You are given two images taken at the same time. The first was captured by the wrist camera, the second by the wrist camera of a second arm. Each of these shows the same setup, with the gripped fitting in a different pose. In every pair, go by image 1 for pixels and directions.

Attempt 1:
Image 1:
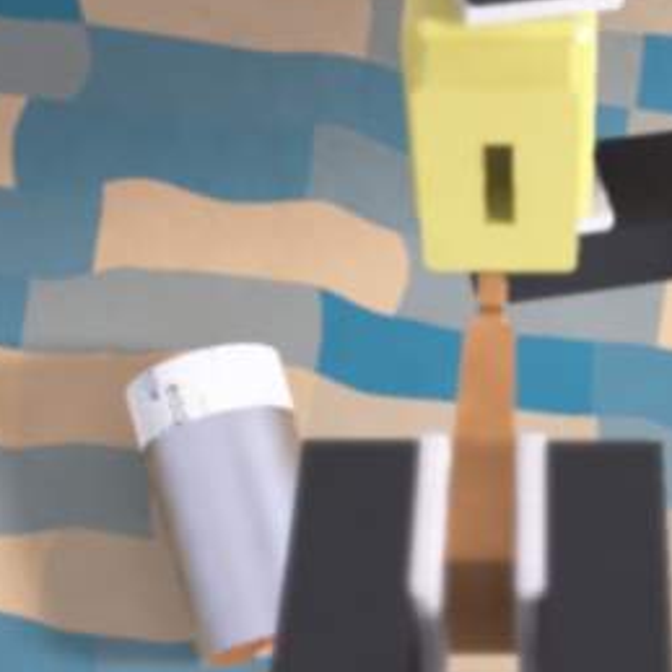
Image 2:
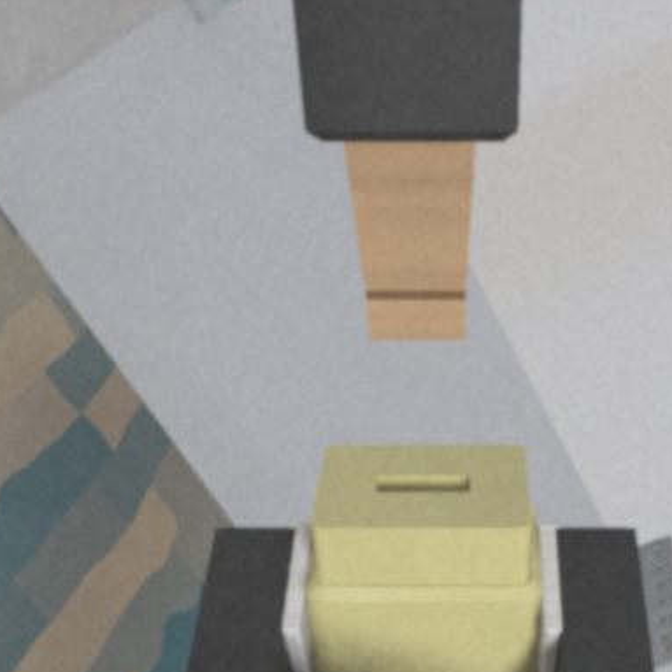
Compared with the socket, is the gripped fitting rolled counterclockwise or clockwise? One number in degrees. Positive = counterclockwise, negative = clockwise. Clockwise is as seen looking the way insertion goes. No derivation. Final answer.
0
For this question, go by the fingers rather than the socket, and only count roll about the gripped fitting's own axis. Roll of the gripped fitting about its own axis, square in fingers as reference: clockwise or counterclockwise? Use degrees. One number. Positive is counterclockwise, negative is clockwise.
0
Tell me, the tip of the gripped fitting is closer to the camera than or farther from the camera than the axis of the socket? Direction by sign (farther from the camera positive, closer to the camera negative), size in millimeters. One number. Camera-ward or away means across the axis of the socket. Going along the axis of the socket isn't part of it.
0.0
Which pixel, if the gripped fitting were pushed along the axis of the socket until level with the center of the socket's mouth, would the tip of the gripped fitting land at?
(498, 185)
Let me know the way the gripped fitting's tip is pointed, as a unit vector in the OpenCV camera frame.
[0.01, -0.77, 0.63]

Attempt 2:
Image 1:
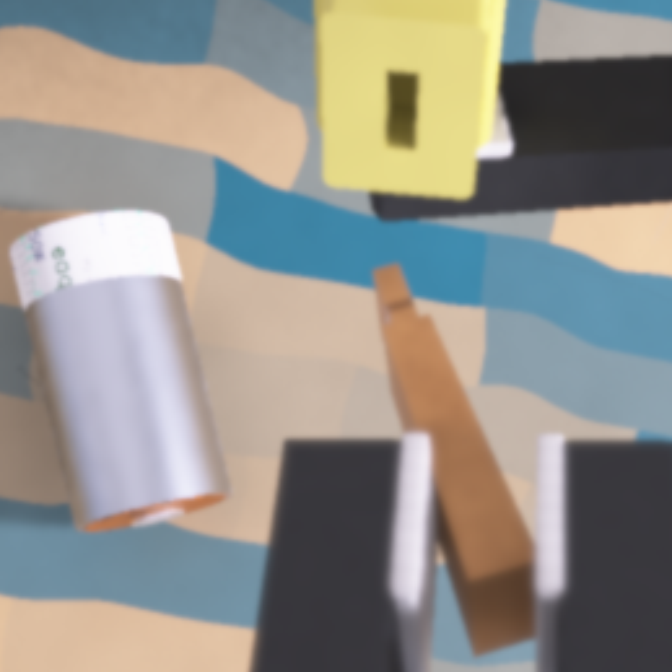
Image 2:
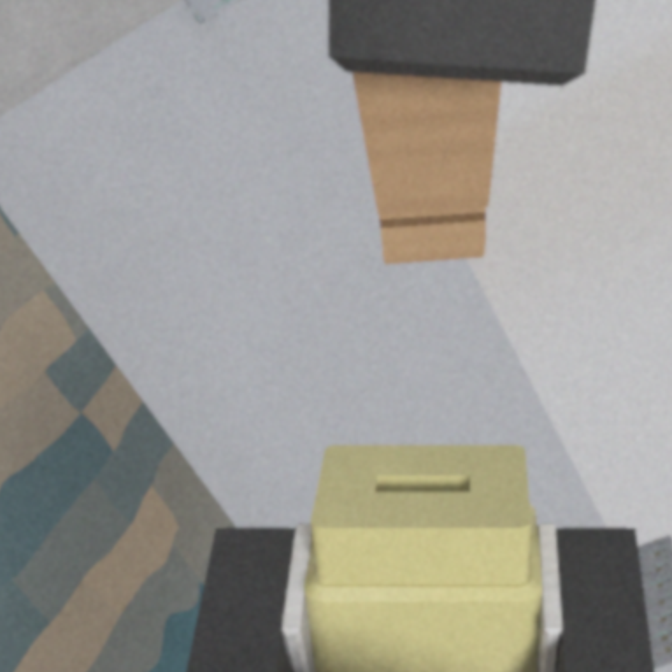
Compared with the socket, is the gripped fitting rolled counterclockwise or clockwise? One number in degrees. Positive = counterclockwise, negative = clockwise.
6
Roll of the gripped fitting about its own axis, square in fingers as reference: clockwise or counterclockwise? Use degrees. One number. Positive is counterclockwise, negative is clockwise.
0
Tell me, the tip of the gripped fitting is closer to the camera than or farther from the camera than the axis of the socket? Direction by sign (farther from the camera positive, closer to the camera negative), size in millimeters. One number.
-1.7
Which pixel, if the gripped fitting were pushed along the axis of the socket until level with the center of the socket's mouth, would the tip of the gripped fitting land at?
(408, 98)
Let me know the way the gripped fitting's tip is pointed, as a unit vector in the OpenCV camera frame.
[-0.33, -0.80, 0.50]

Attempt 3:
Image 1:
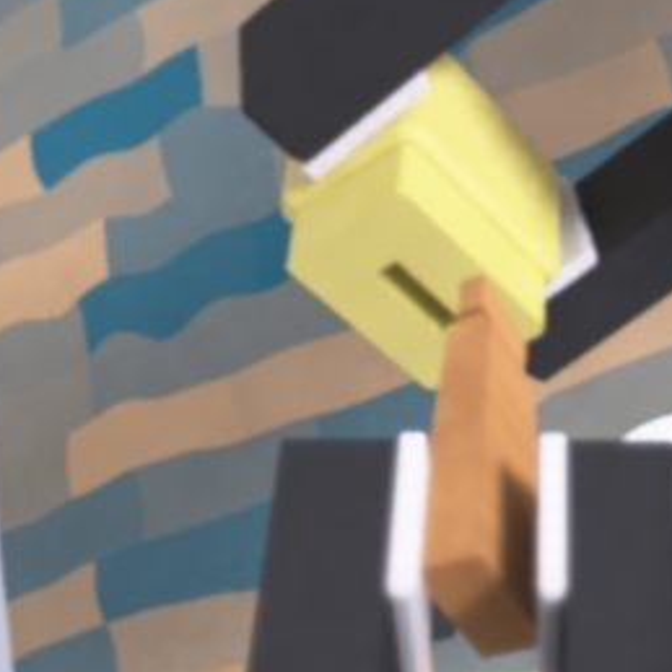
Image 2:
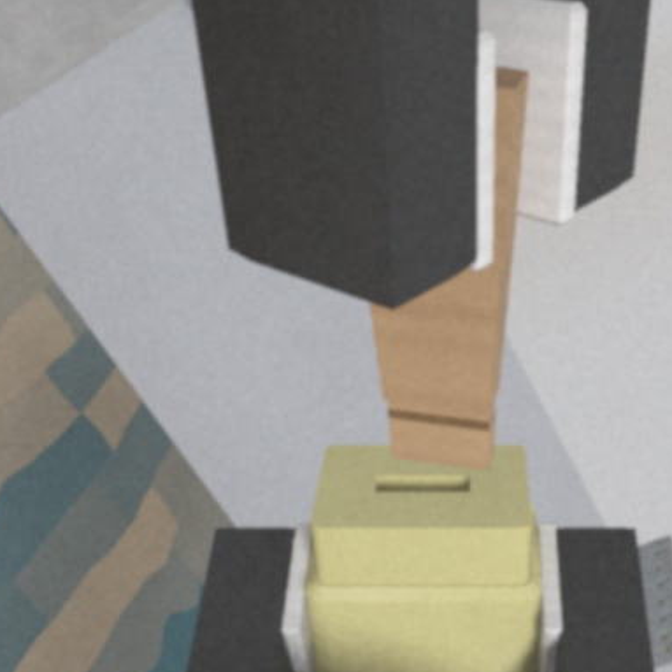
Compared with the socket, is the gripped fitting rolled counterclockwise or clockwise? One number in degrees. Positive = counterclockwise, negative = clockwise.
-14
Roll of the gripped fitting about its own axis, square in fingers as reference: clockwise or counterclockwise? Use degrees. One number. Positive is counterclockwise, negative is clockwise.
23
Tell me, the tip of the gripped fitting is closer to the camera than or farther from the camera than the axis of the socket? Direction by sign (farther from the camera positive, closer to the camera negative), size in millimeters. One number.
-9.7
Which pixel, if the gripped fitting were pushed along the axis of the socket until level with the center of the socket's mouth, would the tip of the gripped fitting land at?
(496, 228)
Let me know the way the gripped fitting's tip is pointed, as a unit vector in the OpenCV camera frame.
[0.01, -0.77, 0.63]

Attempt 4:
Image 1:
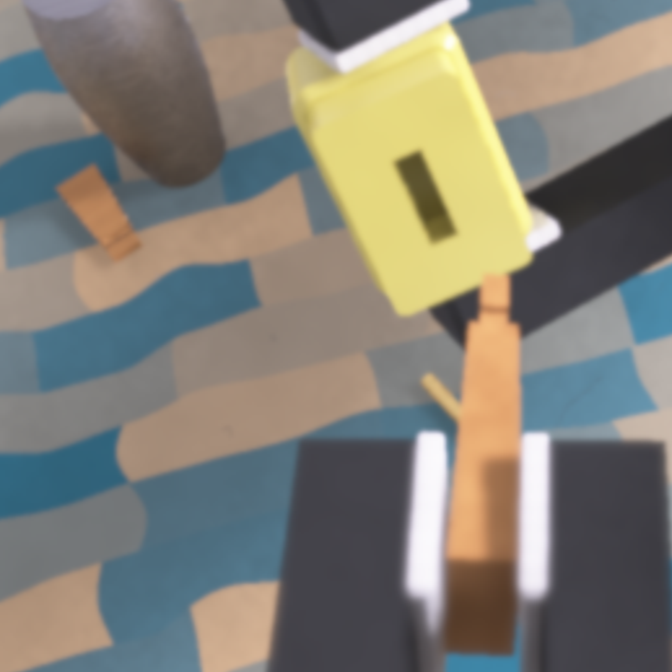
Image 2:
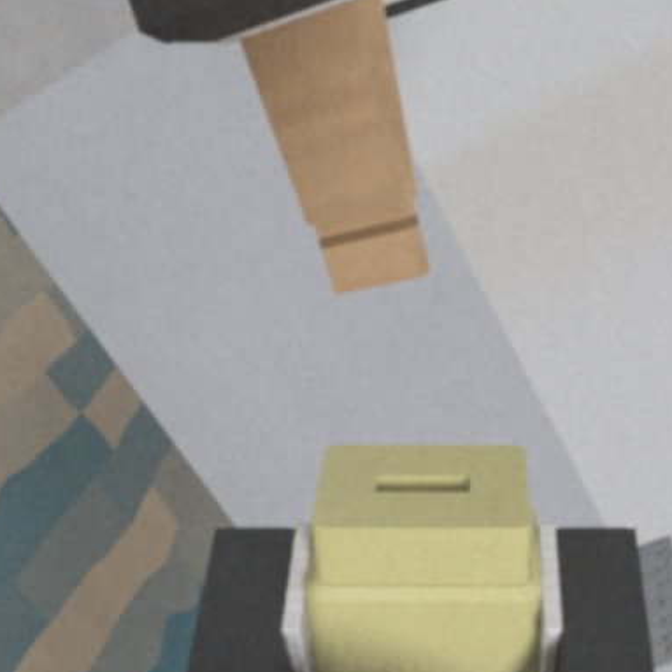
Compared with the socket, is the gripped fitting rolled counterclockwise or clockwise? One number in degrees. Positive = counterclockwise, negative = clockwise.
-23
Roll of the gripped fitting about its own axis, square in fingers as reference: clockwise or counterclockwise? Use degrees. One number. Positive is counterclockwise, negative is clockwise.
-4
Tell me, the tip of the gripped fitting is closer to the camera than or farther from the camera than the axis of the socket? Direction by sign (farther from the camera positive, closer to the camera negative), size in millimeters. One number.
2.7
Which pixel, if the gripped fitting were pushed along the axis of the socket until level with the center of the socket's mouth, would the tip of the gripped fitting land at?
(457, 214)
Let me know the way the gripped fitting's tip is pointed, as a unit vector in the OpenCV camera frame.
[0.01, -0.77, 0.63]
